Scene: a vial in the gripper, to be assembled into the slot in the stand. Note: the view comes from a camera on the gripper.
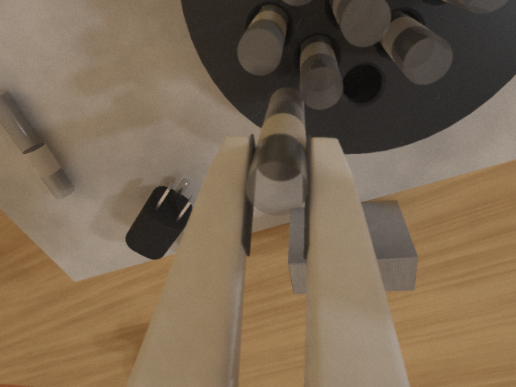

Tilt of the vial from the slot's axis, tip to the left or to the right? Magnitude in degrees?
left, 1°
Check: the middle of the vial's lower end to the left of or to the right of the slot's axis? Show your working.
Tip at x=286, y=104, slot at x=362, y=85
Gap along the axis ≈ 15.6 mm
Pushed straight in, it lands at x=288, y=89
Its miss has a component of 74.1 px to the left
Scale that way ≈ 2.72 px/mm
Offset = 74.1 / 2.72 = 27.2 mm
So: left
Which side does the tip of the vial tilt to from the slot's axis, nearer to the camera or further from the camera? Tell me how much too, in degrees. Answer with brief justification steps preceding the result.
Tip at x=286, y=104
50 mm back along its center line: x=279, y=164
If it were straight, that would be at x=278, y=183
The difference has a component of 17.7 px nearer to the camera
At about 3.76 px/mm, that's 17.7 / 3.76 = 4.7 mm
Its rear end leans asin(4.7 / 50) = 5° that way, so its tip points further from the camera
So: further, 5°
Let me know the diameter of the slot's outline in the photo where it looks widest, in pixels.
43 px
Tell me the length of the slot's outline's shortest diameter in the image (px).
37 px
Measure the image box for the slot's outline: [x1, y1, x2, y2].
[342, 65, 382, 104]
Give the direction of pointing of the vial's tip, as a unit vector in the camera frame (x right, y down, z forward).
[0.10, -0.49, 0.87]
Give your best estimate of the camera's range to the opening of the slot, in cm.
14.4 cm
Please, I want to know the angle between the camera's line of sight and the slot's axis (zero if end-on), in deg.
20°
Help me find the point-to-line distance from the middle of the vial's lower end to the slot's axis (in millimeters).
27.7 mm
